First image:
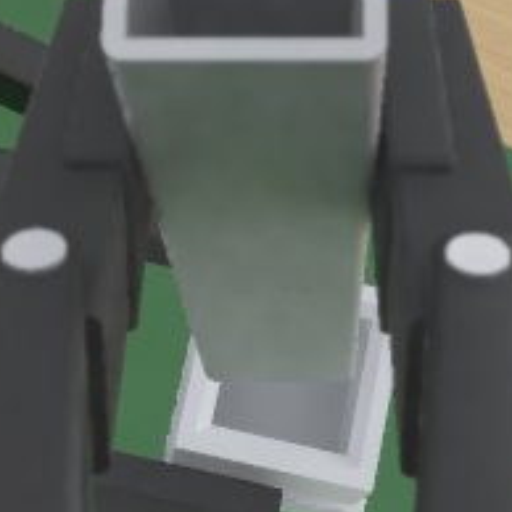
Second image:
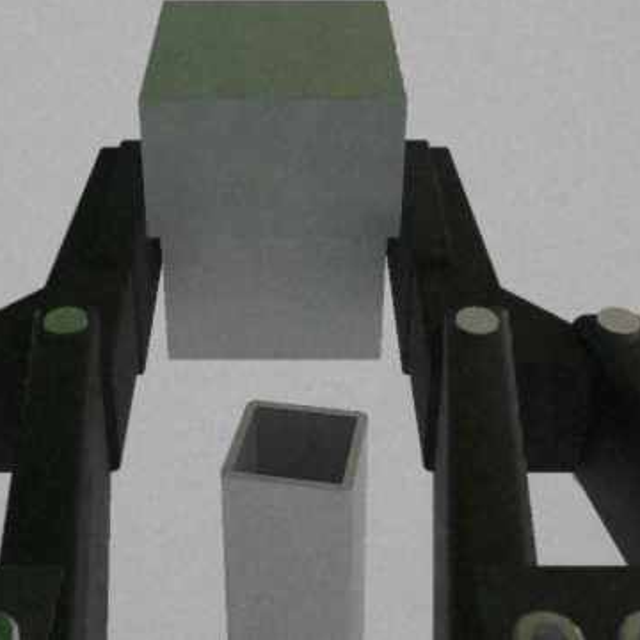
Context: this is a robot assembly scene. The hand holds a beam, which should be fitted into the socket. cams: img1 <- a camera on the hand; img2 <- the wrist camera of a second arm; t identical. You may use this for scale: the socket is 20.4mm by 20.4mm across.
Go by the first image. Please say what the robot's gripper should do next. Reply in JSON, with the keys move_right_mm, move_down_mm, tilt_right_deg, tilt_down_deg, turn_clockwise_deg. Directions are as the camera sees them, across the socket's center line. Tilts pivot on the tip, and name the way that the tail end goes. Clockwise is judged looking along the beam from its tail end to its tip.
{"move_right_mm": 4.0, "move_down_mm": 4.2, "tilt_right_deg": 6, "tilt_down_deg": 2, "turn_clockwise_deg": 11}

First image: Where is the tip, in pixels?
[279, 307]

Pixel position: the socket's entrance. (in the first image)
[293, 369]

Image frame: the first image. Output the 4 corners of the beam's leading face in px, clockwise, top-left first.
[207, 234], [353, 234], [354, 382], [204, 381]

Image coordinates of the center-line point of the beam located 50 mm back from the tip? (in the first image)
[270, 198]

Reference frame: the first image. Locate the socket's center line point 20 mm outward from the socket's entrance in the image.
[306, 344]

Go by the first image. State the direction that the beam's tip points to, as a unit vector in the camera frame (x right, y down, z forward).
[0.03, 0.39, 0.92]

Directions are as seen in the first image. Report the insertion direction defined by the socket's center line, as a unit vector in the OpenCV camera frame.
[-0.07, 0.35, 0.93]

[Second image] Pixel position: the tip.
[296, 443]

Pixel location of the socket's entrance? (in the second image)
[275, 296]

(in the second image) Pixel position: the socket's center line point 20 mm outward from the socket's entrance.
[275, 400]

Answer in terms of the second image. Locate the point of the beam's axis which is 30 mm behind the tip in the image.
[298, 592]

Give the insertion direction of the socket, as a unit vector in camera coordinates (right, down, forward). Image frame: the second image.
[0.00, -0.88, -0.48]

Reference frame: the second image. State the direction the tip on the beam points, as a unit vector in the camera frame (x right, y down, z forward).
[-0.01, -0.92, -0.38]

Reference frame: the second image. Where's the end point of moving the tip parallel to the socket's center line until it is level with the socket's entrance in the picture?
[297, 316]

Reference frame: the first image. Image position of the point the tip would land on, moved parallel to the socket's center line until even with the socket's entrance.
[266, 340]

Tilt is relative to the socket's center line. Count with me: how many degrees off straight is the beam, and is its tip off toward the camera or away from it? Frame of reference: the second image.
6 degrees, away from the camera.

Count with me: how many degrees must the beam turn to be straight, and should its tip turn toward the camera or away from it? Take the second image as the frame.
6 degrees, toward the camera.
